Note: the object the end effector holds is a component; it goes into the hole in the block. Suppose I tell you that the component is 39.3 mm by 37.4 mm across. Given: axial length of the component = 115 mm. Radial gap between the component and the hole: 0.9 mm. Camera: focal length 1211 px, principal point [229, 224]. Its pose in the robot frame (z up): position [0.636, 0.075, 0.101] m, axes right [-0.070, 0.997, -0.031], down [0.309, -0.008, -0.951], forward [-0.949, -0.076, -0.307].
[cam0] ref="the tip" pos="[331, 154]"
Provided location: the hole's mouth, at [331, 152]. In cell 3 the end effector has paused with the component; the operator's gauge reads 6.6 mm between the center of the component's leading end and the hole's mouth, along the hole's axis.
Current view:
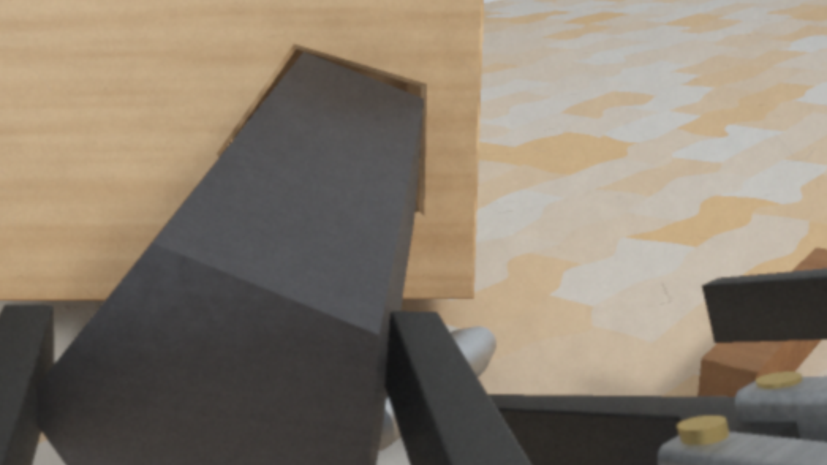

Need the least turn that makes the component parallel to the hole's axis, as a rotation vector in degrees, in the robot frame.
[0, 1, 7]
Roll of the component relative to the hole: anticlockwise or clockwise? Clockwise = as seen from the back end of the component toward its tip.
Clockwise
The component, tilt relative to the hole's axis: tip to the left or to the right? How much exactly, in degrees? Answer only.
7° right
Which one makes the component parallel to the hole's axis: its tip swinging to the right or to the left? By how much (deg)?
7° left
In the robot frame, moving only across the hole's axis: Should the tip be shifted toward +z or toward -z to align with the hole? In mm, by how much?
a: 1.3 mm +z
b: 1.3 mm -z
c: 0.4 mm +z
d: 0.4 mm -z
b
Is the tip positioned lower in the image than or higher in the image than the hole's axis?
Higher
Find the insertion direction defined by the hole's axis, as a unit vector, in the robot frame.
[-1.00, 0.00, 0.00]
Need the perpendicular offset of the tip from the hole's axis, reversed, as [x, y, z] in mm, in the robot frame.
[0.0, -0.1, -1.3]
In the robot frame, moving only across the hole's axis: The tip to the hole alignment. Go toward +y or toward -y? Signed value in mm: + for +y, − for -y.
-0.1
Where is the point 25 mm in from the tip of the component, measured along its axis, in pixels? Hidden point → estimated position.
[316, 190]
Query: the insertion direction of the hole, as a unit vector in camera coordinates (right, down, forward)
[0.07, -0.31, 0.95]
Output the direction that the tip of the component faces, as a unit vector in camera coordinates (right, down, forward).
[0.19, -0.30, 0.94]
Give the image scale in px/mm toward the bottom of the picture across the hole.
4.9
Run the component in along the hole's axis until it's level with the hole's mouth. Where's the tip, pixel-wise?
[331, 146]
